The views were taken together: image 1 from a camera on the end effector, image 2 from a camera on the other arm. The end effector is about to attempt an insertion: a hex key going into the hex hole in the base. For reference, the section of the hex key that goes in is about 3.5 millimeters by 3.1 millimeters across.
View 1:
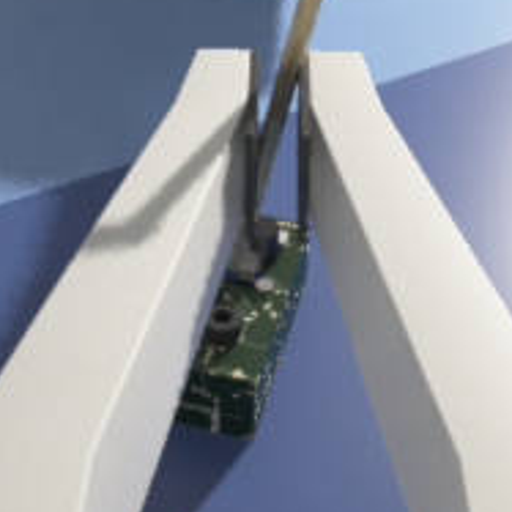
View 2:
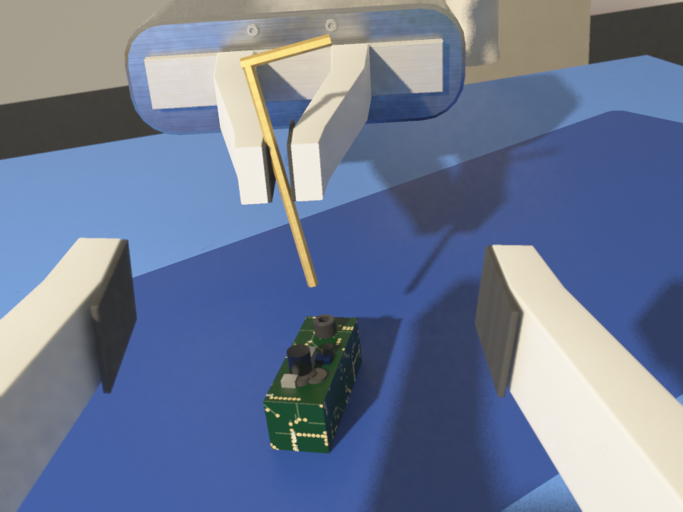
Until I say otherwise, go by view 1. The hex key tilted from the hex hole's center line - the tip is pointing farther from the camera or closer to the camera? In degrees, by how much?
8° farther

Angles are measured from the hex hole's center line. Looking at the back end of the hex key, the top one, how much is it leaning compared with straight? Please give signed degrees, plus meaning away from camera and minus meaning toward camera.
-8°

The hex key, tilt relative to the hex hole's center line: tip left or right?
left

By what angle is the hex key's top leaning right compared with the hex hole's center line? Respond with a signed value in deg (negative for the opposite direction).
+9

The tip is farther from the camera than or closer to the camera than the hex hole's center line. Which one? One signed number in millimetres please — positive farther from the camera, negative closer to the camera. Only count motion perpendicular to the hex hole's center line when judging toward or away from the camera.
+0.4

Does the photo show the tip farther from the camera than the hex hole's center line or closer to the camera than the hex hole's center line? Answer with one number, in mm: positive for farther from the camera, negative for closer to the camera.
+0.4

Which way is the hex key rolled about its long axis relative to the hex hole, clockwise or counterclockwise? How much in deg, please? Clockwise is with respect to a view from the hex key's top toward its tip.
Hard to tell from this view: probably between 8° counterclockwise and 51° counterclockwise. I'd look again from closer, or from another side.

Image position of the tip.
x=234, y=265

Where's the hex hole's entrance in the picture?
x=222, y=316

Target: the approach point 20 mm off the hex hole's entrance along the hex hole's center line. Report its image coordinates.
x=224, y=239

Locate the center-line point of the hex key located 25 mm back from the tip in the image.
x=260, y=172

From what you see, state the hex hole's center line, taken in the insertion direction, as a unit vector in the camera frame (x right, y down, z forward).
[-0.08, 0.85, 0.51]

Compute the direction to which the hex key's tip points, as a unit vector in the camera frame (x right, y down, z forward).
[-0.24, 0.76, 0.60]

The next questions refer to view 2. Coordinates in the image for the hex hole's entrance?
x=324, y=319

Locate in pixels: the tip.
x=313, y=285

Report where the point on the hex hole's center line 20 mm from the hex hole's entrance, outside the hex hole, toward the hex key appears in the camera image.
x=317, y=266

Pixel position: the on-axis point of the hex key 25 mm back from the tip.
x=292, y=214

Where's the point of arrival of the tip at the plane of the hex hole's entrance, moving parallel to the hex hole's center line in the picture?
x=318, y=320

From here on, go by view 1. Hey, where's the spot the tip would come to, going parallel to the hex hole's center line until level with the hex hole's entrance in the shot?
x=232, y=315

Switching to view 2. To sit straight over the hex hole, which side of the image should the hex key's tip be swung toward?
Left
